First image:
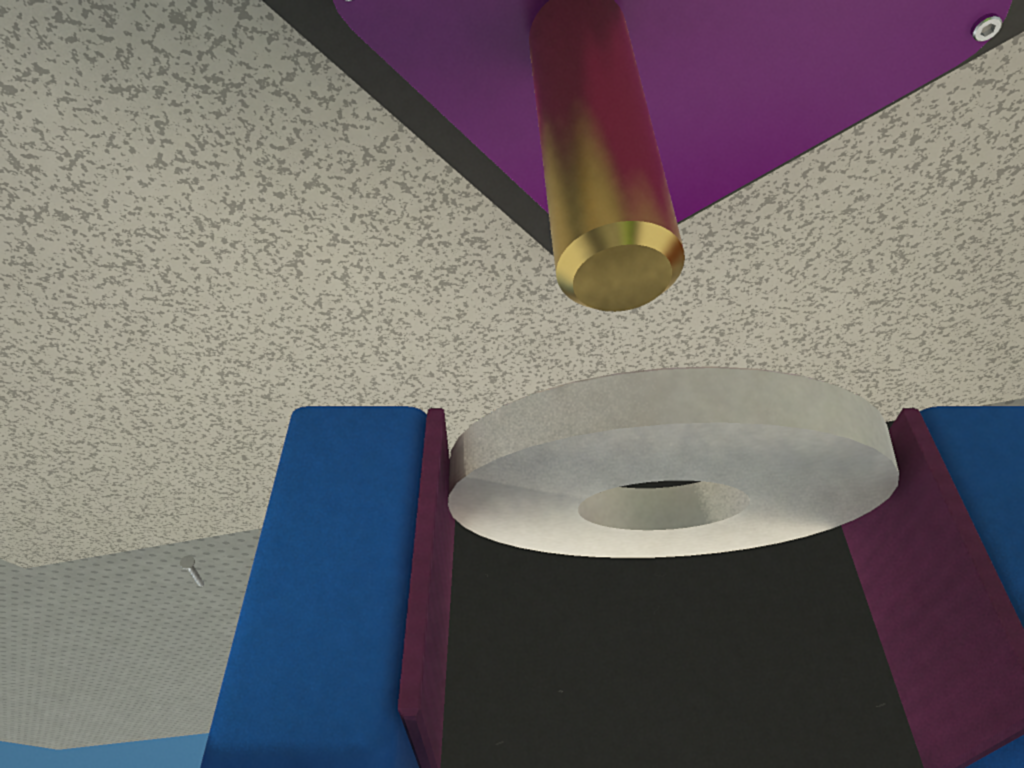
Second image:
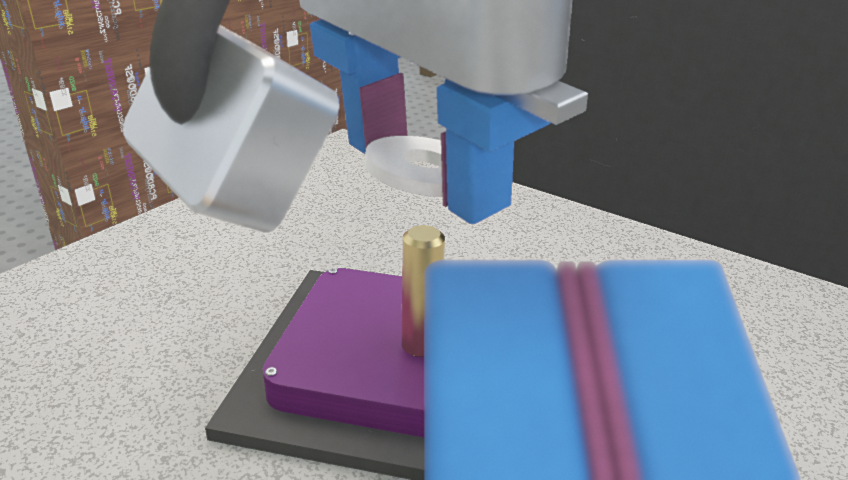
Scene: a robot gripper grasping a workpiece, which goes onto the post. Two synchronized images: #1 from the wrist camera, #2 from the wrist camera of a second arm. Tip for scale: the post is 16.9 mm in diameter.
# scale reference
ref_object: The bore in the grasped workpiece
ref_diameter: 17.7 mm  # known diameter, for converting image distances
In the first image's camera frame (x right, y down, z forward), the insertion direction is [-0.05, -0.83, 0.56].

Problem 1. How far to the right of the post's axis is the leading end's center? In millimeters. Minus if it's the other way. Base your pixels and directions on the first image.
0.2
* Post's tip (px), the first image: (622, 280)
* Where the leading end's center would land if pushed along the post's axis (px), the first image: (623, 275)
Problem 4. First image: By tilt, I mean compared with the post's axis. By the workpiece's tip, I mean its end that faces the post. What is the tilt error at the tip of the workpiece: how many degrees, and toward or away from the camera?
6° toward the camera
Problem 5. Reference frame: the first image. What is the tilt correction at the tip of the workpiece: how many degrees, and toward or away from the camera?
6° away from the camera
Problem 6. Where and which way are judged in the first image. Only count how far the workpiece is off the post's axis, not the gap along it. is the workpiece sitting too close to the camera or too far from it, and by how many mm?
too close to the camera, 0.9 mm
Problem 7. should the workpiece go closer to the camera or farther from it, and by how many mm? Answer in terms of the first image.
farther from the camera, 0.9 mm
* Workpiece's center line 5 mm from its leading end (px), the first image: (662, 507)
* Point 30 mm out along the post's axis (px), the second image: (426, 163)
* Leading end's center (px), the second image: (424, 170)
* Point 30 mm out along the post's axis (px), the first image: (660, 489)
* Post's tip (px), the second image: (424, 233)
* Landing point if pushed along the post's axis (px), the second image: (422, 233)
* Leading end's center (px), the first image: (657, 462)
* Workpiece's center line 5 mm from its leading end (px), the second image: (426, 158)
